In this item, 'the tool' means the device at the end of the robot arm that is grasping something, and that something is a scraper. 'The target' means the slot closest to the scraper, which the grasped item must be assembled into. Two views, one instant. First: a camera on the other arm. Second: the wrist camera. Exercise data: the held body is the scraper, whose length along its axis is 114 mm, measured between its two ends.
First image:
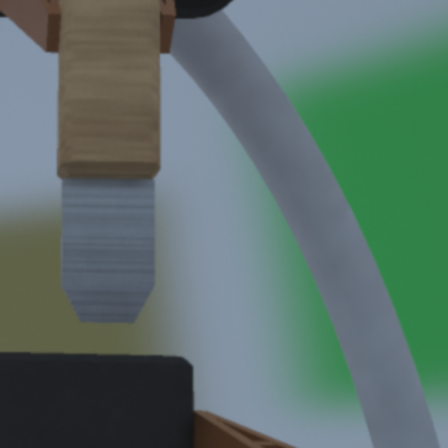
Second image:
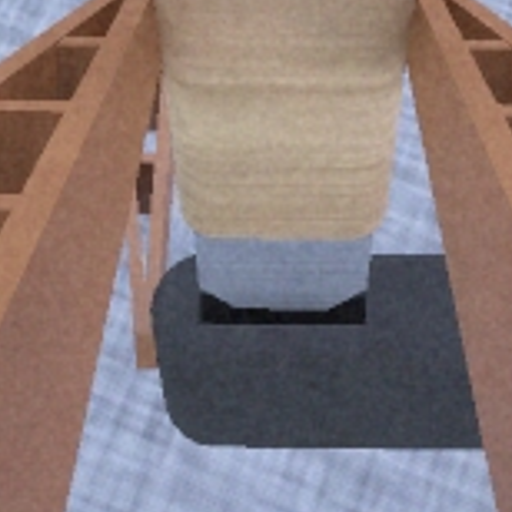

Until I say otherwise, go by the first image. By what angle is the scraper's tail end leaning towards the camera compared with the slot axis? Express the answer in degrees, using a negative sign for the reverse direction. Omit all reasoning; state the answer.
0
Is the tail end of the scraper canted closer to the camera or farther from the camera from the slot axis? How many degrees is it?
0°
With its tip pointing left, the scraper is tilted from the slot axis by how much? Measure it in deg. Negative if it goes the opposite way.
0
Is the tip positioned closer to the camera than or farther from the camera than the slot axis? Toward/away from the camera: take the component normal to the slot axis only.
Farther
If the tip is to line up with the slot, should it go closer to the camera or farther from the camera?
Closer
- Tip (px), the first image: (107, 322)
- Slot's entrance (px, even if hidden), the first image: (108, 356)
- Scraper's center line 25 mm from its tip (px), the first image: (107, 207)
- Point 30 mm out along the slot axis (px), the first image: (109, 215)
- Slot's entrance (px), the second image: (282, 308)
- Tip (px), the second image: (282, 304)
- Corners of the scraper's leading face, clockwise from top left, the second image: (237, 298), (328, 299), (328, 309), (236, 308)
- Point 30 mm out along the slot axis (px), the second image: (283, 205)
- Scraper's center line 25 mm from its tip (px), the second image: (283, 216)
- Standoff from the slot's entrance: 7.5 mm
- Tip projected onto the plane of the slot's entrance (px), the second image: (282, 327)
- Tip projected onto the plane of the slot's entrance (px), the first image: (107, 357)
